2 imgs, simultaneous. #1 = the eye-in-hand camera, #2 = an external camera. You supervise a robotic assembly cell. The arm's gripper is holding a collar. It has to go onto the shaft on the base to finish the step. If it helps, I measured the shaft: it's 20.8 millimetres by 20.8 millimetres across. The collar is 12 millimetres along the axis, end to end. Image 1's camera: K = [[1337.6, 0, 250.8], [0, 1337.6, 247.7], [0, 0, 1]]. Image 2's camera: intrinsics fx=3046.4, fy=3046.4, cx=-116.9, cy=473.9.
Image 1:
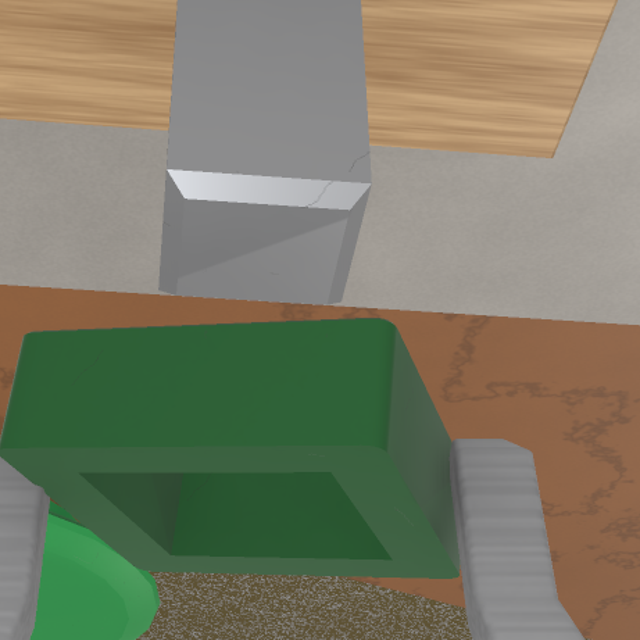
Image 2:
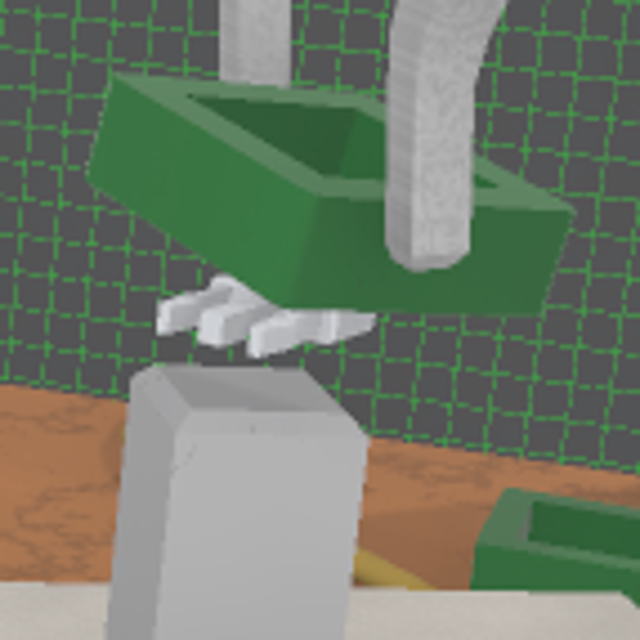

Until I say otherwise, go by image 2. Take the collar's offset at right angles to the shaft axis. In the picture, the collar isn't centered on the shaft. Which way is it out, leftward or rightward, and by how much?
Rightward, 4.6 mm
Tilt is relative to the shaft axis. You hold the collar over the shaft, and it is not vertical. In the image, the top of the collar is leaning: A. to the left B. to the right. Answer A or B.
B
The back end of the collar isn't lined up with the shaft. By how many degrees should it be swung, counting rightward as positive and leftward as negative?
-10°
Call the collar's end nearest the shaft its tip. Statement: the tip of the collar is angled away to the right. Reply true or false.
false
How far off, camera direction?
1.7 mm too far from the camera.
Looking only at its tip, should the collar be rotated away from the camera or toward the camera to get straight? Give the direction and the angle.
Toward the camera, 3°
